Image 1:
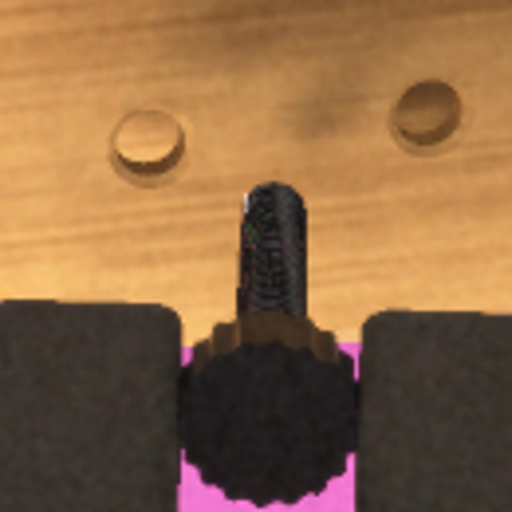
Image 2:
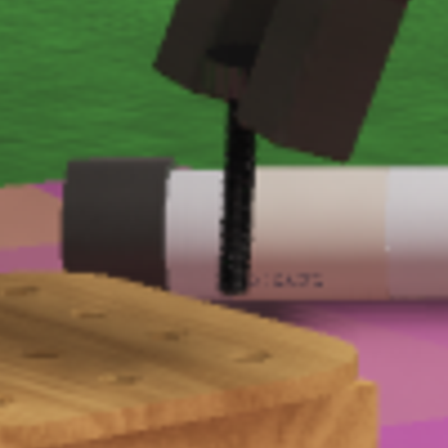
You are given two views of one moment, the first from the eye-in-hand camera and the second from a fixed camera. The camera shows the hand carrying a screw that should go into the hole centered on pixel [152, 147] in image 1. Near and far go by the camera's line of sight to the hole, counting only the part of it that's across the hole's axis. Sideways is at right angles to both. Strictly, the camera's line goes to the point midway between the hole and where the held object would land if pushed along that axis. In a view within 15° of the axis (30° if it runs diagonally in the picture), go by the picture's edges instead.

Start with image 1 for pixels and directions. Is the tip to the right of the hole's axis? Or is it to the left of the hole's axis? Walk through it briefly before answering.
Tip at (274, 210), hole at (152, 147)
Gap along the axis ≈ 6.6 mm
Pushed straight in, it lands at (255, 168)
Its miss has a component of 86.5 px to the right
Scale that way ≈ 16.3 px/mm
Offset = 86.5 / 16.3 = 5.3 mm
=> Right
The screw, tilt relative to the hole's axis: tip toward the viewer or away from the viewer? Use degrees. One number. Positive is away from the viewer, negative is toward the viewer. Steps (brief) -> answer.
Tip at (274, 210)
20 mm back along its center line: (270, 349)
If it were straight, that would be at (340, 355)
The difference has a component of 29.3 px toward the viewer
At about 16.33 px/mm, that's 29.3 / 16.33 = 1.8 mm
Its tail end leans asin(1.8 / 20) = 5° that way, so its tip points away from the viewer
=> 5
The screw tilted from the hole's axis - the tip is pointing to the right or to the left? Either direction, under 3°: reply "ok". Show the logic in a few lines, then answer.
Tip at (274, 210)
20 mm back along its center line: (270, 349)
If it were straight, that would be at (340, 355)
The difference has a component of 62.1 px to the left
At about 18.51 px/mm, that's 62.1 / 18.51 = 3.4 mm
Its tail end leans asin(3.4 / 20) = 10° that way, so its tip points to the right
=> Right
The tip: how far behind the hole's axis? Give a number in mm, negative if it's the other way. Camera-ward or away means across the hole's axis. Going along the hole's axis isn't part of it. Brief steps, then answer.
Image 1: tip at (274, 210), hole at (152, 147)
Image 2: tip at (232, 290), hole at (248, 356)
Let g be the gap along the axis, d the offset away from image 1's camera, and s the offset to the right in image 1
s ≈ 5.3 mm
In image 1 it looks 6.1 mm out along the axis: 0.4 g + 0.92 d - 0.03 s = 6.1
In image 2 it looks 7.8 mm out along the axis: 0.98 g + 0.16 d + 0.13 s = 7.8
Solving: g = 6.6 mm, d = 3.9 mm
=> 3.9
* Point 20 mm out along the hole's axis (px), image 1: (204, 282)
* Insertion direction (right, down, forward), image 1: [-0.18, -0.44, 0.88]
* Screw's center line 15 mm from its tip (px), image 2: (239, 171)
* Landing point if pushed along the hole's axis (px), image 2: (234, 345)
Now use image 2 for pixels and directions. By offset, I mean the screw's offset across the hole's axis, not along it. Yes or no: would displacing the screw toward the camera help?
Yes
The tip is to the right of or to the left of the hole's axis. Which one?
Left
